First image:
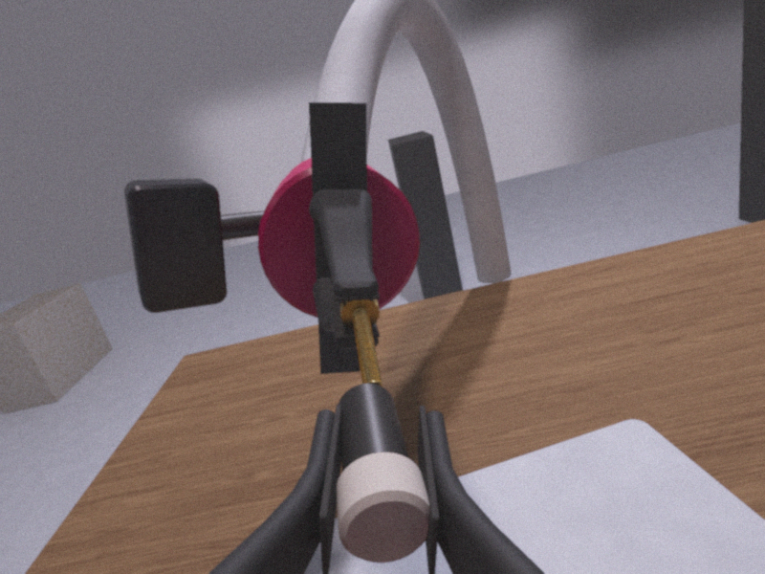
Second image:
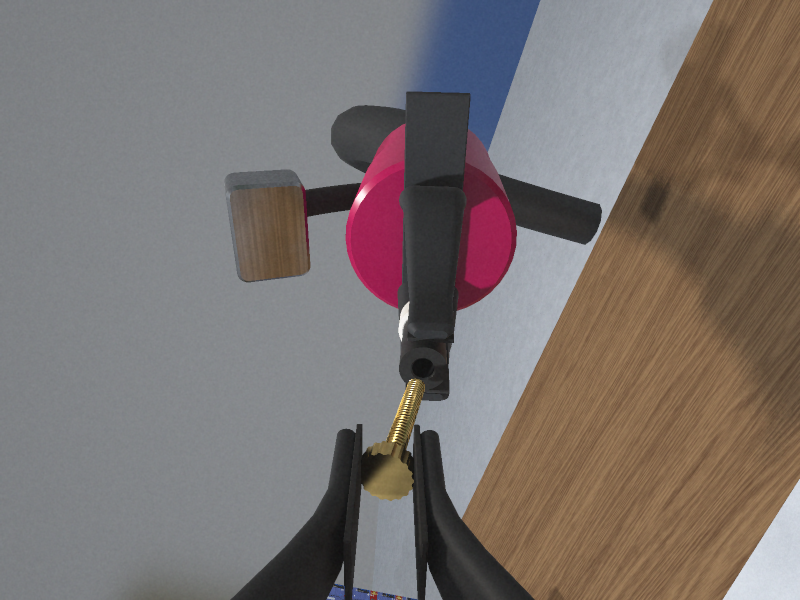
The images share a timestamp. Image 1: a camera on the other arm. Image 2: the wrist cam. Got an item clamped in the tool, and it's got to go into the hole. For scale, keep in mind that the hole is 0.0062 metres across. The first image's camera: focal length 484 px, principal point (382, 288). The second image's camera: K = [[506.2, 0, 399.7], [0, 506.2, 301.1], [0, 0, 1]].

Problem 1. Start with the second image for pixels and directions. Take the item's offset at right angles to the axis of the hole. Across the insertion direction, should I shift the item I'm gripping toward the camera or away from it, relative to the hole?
I should shift it toward the camera.
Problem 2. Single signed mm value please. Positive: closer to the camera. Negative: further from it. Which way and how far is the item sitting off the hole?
-2.3
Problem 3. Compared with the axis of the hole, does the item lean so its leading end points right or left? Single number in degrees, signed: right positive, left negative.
9
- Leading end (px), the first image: (373, 388)
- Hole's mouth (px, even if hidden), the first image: (366, 407)
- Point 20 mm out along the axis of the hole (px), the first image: (358, 364)
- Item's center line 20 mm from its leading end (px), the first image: (364, 339)
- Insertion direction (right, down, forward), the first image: [0.14, 0.38, -0.92]
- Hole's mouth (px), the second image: (423, 369)
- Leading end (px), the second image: (416, 385)
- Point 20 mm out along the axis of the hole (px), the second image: (422, 410)
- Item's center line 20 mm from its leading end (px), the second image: (401, 429)
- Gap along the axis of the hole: 5.2 mm
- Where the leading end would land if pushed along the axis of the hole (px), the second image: (416, 375)
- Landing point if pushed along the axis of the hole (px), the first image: (375, 401)
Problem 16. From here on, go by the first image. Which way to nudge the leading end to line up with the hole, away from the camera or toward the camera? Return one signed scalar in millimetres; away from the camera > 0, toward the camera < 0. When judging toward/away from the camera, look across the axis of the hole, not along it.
1.2
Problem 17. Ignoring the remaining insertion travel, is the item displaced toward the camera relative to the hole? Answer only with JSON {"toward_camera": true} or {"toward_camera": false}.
{"toward_camera": true}
